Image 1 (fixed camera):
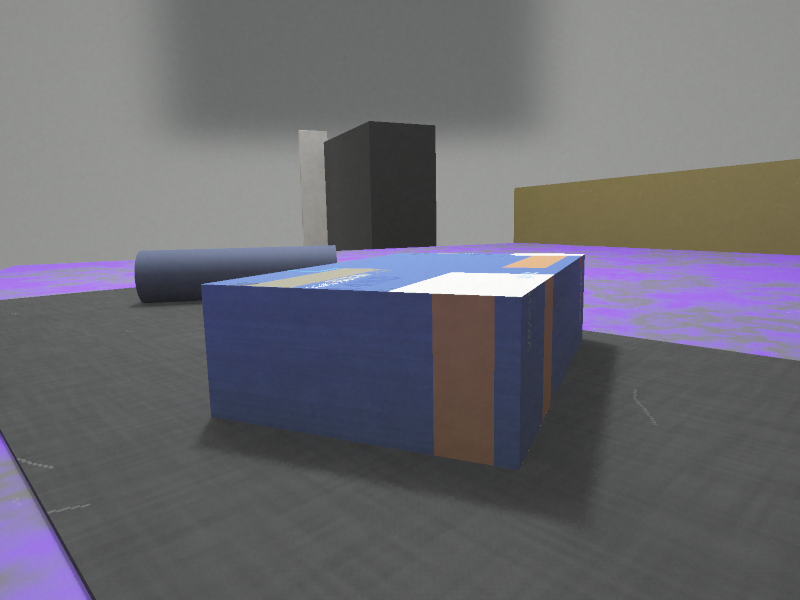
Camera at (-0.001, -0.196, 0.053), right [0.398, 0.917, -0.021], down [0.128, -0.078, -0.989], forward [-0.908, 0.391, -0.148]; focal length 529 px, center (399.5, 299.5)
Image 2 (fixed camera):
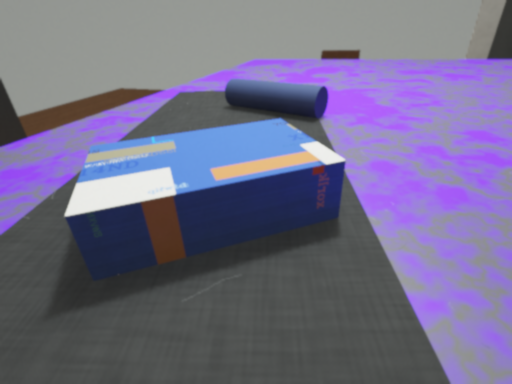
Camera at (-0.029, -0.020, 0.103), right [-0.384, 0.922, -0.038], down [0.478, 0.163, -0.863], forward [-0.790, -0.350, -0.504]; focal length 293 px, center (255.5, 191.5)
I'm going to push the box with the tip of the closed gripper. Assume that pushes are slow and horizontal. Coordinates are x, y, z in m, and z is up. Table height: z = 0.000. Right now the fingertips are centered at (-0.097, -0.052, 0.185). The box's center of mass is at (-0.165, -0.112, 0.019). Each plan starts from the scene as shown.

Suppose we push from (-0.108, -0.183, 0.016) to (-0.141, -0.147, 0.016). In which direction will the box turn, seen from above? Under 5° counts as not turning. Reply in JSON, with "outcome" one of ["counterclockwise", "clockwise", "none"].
{"outcome": "none"}

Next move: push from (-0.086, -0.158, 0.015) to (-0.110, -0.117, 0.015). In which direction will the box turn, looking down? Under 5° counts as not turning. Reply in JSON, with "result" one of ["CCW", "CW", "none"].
{"result": "CCW"}
